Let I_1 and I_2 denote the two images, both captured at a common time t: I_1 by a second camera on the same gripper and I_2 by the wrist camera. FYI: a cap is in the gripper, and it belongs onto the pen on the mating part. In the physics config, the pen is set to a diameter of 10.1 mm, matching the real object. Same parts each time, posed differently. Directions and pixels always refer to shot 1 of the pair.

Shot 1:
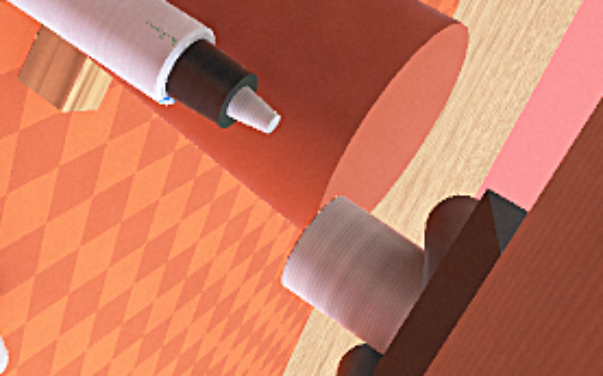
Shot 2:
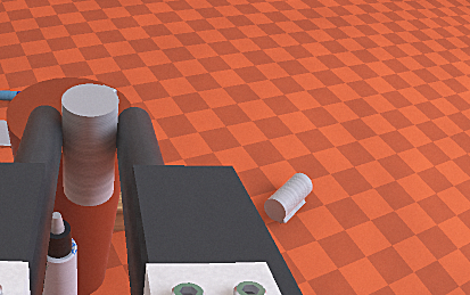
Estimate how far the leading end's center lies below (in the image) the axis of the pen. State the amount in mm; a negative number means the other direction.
10.3
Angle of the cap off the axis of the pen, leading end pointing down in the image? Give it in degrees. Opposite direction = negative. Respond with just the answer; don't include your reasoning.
0.0
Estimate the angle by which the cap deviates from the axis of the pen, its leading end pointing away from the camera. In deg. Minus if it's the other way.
0.0
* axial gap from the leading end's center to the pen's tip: 14.0 mm

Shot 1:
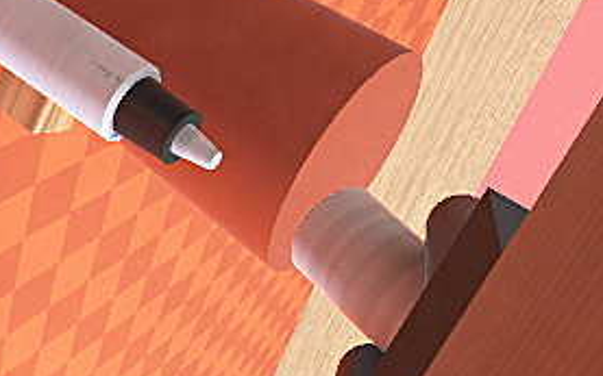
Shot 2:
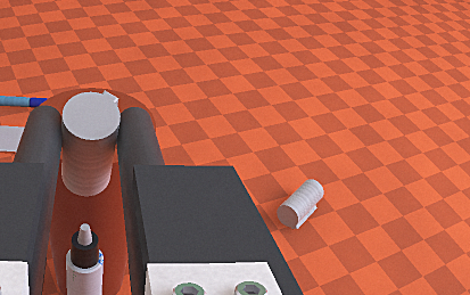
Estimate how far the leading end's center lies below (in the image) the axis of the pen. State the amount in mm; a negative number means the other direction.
-1.4
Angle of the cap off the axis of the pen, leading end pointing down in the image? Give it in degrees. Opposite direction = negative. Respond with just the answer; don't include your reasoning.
-7.9
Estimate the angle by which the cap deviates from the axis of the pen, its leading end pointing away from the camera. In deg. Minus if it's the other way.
17.5
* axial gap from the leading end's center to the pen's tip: 18.8 mm

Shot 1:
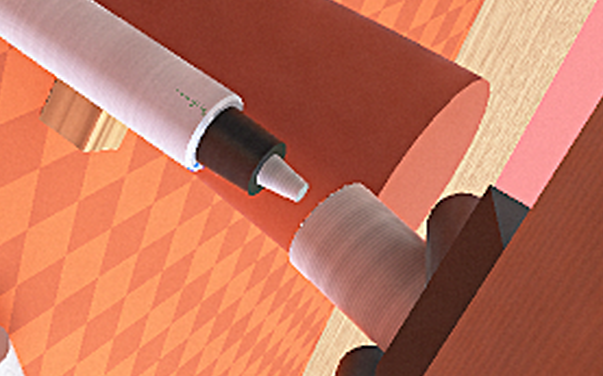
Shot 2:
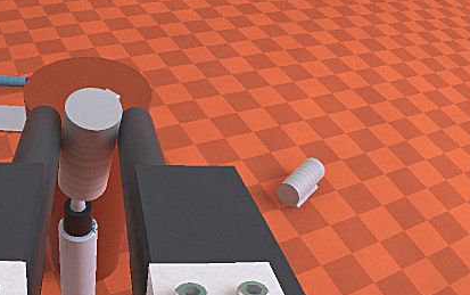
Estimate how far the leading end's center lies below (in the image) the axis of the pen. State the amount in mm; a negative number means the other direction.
1.6
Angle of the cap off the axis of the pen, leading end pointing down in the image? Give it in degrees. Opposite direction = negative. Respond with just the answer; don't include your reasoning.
-7.9
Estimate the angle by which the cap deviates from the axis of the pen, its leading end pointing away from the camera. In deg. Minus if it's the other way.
8.4
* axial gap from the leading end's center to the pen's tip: 5.9 mm

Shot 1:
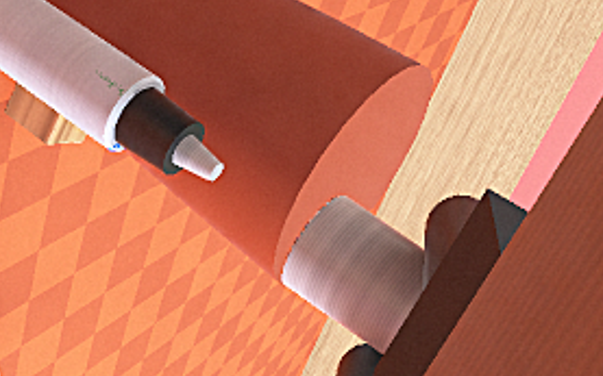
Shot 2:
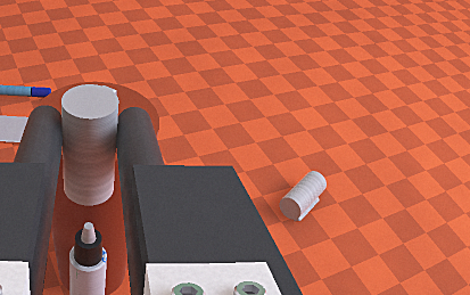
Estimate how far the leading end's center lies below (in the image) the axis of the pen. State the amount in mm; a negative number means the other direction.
-0.2
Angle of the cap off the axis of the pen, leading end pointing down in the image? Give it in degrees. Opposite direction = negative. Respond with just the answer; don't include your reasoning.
0.1
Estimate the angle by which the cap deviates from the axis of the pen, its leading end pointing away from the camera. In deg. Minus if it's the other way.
0.0
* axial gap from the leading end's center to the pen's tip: 17.8 mm

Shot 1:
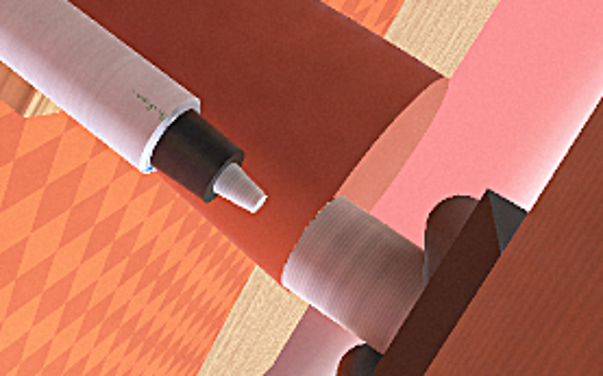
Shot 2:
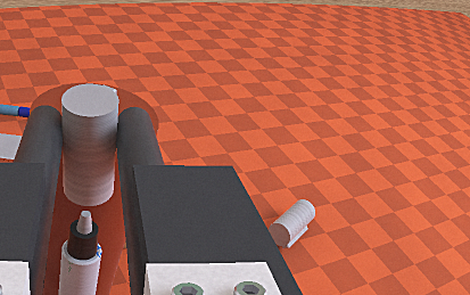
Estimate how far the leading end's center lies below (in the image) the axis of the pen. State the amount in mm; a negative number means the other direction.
-0.5
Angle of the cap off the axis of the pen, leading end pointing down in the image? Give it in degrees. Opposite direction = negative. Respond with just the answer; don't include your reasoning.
2.6
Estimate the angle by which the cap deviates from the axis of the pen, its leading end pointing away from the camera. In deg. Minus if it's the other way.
5.2
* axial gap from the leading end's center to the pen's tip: 8.8 mm
